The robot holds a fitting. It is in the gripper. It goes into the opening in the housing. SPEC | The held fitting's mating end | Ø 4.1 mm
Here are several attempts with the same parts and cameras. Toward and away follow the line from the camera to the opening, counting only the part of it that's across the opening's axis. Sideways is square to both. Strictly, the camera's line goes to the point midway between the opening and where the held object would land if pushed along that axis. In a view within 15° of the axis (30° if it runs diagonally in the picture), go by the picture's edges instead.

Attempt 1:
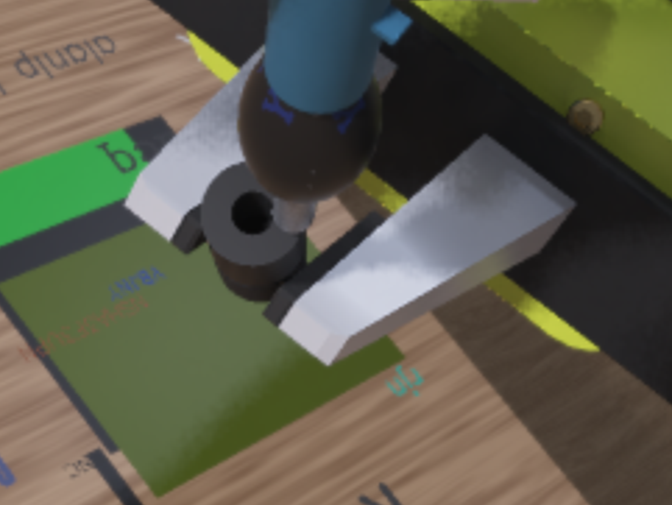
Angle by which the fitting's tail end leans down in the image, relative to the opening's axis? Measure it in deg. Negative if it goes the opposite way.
-10

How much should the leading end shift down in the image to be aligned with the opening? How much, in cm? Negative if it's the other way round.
-0.11
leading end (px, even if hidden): (292,217)

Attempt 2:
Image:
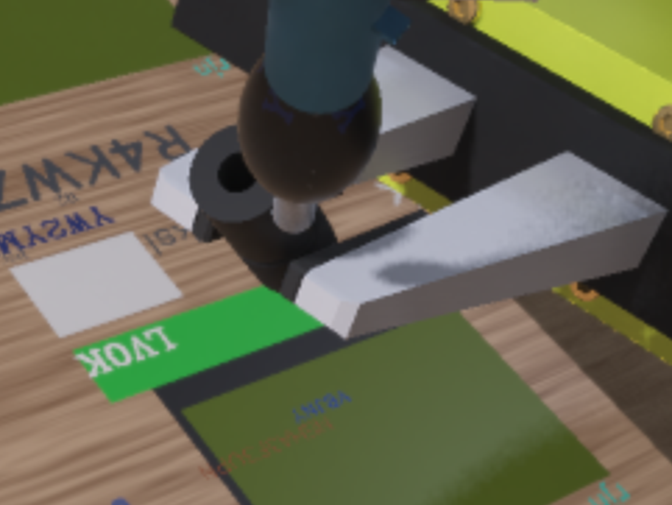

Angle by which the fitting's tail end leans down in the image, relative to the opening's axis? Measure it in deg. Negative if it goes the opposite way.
0

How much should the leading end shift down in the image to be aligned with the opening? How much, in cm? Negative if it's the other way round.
-0.60
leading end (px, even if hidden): (292,217)

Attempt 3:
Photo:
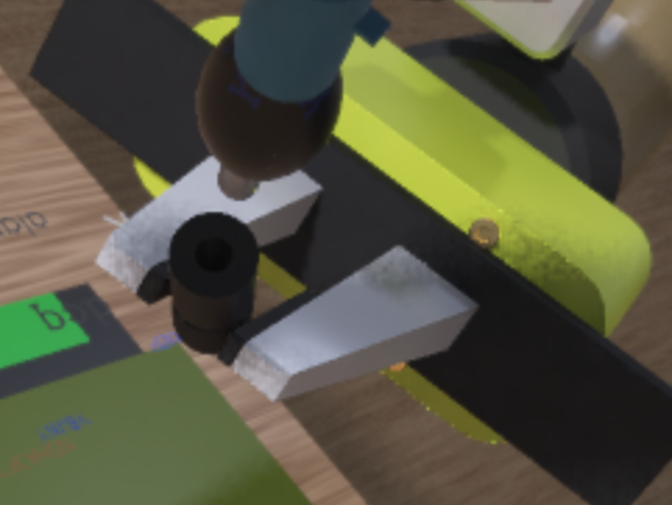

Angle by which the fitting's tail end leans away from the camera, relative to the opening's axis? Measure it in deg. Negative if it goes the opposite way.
-4

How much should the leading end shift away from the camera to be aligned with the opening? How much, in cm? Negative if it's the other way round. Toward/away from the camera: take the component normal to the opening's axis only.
0.25
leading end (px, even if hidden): (236,184)

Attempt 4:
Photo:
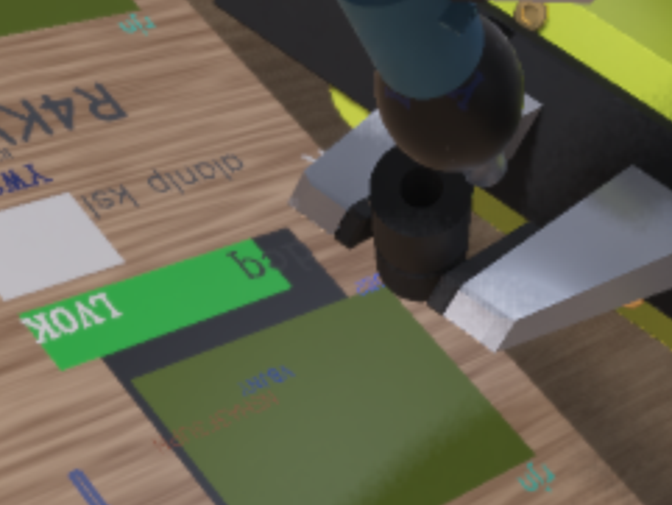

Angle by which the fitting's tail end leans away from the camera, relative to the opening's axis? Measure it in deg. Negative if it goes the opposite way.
-4

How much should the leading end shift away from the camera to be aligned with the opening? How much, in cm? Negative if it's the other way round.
0.03
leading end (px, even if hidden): (486,170)

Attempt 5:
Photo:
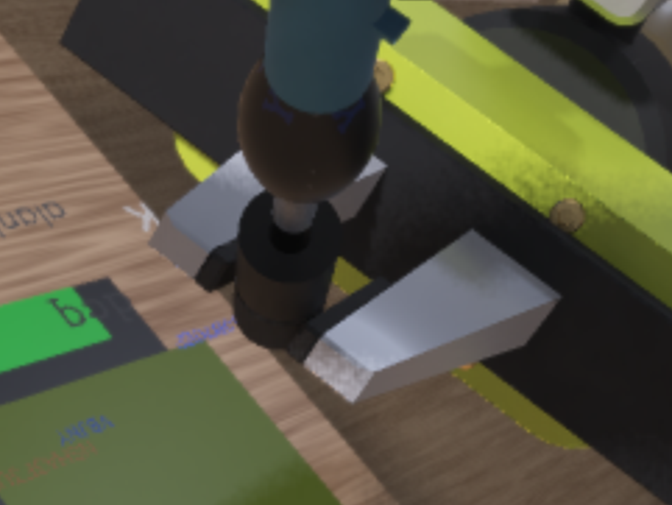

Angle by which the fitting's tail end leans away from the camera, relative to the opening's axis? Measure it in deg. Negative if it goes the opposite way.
0

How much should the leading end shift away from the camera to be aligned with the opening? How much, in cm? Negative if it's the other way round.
0.00
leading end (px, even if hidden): (292,217)

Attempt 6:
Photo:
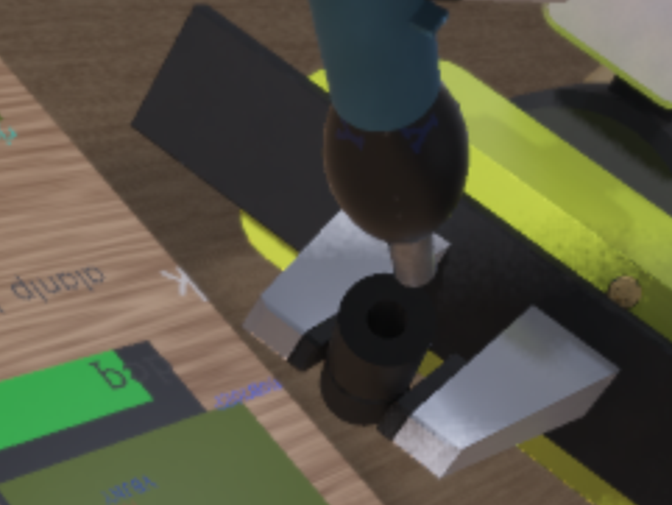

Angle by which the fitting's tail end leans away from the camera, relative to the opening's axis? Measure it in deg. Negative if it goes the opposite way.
1

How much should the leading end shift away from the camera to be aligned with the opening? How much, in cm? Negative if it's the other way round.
0.02
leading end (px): (415,272)

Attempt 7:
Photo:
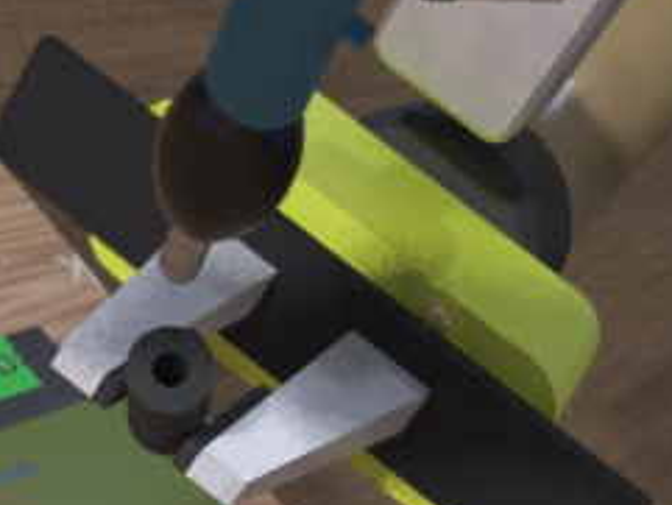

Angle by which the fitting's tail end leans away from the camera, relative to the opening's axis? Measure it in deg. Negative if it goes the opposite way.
9

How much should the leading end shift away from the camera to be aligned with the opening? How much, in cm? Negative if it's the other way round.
-0.10
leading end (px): (175,270)

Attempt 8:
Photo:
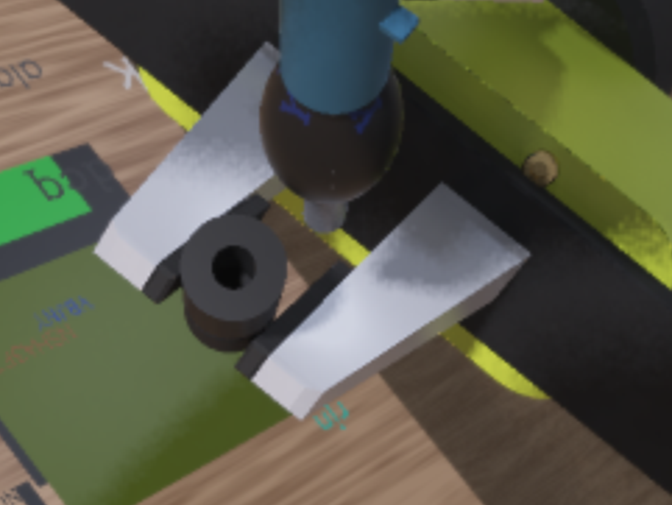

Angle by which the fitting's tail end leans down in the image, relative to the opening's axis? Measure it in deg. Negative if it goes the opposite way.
-9

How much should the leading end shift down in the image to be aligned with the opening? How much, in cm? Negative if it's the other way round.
0.47
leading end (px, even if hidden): (324,217)
